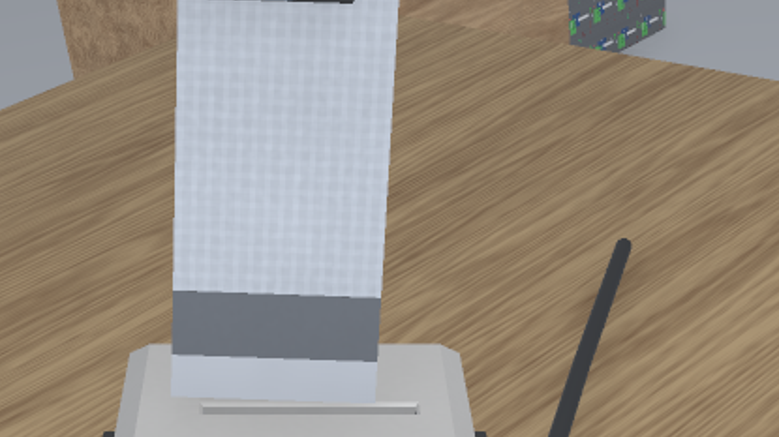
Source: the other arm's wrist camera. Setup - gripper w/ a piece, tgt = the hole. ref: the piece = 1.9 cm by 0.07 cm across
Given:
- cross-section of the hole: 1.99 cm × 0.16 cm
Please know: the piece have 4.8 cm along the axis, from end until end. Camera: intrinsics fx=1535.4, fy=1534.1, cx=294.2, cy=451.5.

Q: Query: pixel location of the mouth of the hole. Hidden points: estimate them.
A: (309, 408)

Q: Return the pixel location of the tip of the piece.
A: (273, 399)

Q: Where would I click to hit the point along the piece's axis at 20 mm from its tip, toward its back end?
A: (281, 183)

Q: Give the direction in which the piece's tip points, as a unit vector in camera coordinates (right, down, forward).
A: [-0.04, 0.95, 0.31]

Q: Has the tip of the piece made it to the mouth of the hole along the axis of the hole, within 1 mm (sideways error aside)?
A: Yes

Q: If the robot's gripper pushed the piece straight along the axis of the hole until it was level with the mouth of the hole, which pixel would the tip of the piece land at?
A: (273, 404)

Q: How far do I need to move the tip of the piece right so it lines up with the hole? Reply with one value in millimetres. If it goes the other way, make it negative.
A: 3.4

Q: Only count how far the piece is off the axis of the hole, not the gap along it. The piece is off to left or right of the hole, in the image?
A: Left

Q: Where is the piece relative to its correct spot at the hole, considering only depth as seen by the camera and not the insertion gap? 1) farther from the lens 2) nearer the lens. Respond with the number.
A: 1

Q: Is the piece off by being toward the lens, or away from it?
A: Away from the lens, 0.7 mm.

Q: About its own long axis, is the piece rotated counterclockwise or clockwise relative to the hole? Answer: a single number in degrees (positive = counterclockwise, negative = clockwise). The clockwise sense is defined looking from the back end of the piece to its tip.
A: 1

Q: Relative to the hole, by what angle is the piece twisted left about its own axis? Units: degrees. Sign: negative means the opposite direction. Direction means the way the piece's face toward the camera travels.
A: -1

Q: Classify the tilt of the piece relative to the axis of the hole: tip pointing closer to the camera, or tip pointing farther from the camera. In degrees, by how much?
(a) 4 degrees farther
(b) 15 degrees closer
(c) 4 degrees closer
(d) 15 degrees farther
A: b

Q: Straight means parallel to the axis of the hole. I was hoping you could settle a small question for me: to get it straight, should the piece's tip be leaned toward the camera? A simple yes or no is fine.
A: No

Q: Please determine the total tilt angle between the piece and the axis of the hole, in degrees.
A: 15
